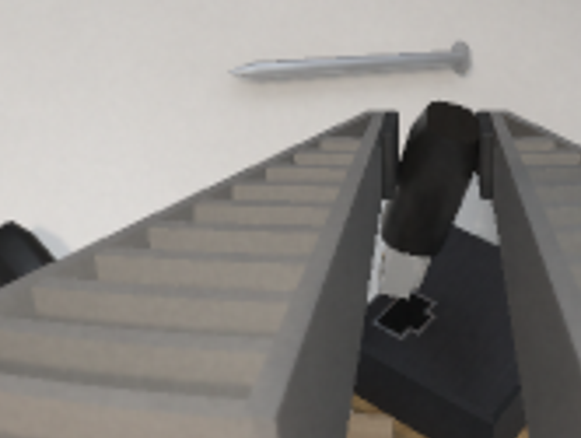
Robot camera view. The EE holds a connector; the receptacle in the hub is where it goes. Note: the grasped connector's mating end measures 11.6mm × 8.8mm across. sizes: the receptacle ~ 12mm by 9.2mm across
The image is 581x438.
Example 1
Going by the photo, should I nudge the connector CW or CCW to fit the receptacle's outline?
Nudge it 35° CW.
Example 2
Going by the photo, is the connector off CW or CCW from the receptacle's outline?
It's off 35° CCW.
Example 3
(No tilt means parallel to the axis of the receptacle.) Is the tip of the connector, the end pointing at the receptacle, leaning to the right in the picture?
No
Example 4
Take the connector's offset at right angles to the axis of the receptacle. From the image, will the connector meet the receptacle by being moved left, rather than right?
No
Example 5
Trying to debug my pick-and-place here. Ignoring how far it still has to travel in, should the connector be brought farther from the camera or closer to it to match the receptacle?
Closer
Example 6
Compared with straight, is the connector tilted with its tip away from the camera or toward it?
It's tilted with its tip away from the camera.
